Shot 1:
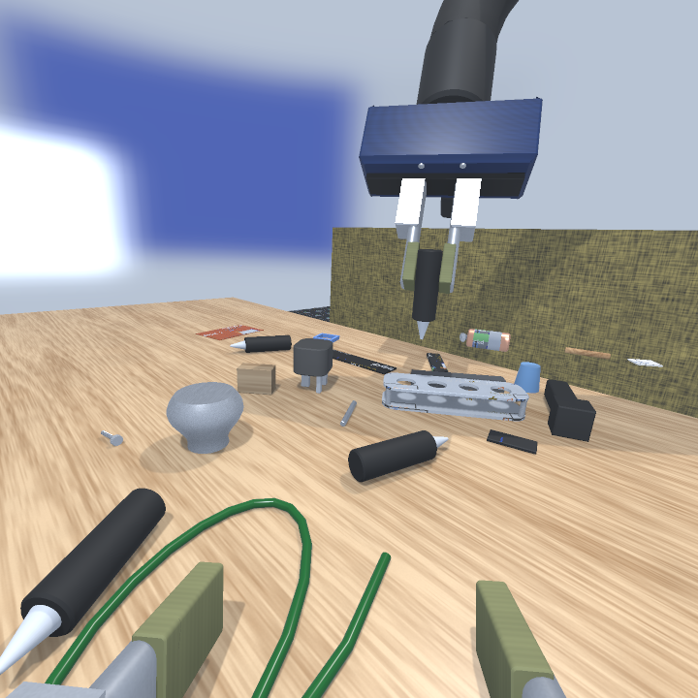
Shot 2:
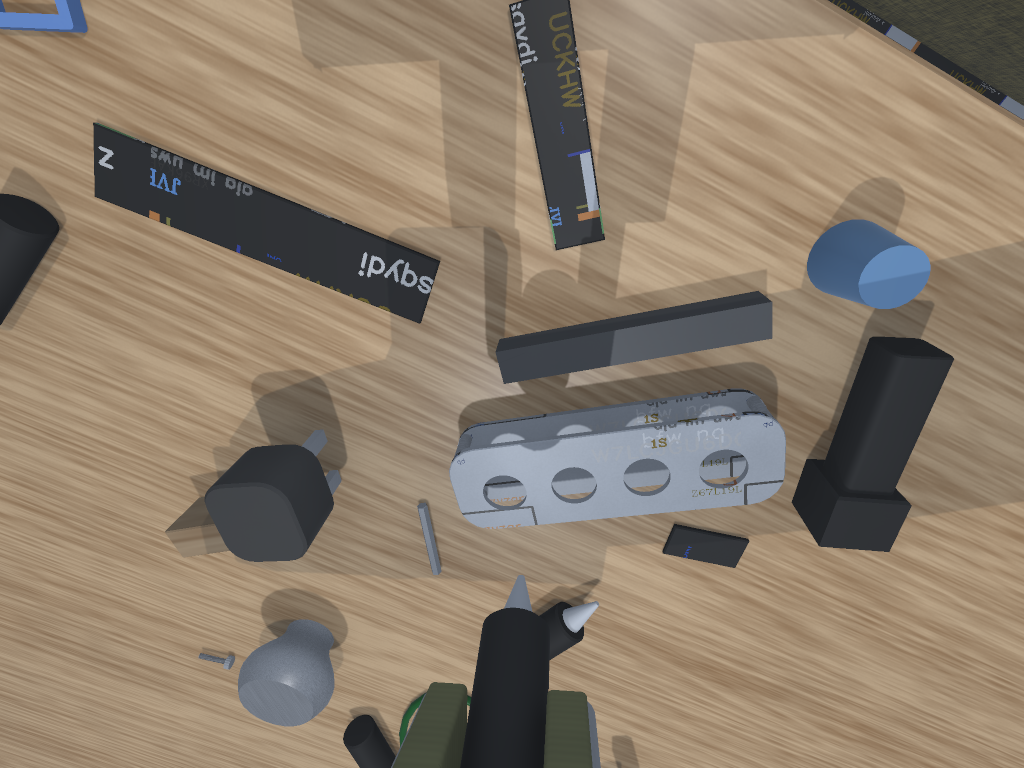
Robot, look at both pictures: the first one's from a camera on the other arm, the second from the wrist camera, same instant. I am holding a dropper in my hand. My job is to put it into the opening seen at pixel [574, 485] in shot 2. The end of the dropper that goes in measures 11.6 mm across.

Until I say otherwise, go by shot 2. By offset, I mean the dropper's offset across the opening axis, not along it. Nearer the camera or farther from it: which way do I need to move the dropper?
Nearer the camera.
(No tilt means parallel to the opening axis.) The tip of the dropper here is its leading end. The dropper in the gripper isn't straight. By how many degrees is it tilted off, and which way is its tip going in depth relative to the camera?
3°, tip toward the camera
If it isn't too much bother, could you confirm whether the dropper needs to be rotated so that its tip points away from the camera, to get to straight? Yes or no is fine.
Yes
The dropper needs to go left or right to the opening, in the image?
Right
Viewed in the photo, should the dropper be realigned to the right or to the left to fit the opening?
Right
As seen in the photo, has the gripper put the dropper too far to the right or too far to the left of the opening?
It has put it too far to the left.
